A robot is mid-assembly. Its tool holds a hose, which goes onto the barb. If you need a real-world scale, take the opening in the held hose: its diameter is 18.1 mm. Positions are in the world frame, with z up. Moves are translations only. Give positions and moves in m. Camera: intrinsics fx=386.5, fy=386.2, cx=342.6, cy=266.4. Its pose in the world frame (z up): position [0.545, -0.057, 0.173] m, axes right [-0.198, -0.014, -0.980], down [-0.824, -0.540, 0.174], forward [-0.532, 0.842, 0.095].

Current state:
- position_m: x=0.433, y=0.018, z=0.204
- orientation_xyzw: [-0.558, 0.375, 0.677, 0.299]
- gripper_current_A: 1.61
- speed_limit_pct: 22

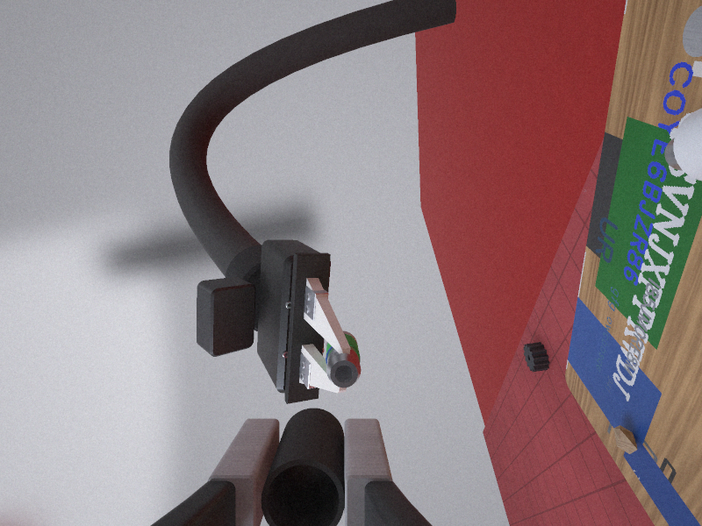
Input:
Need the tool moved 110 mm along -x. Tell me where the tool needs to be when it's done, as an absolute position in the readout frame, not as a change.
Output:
x=0.323, y=0.018, z=0.204
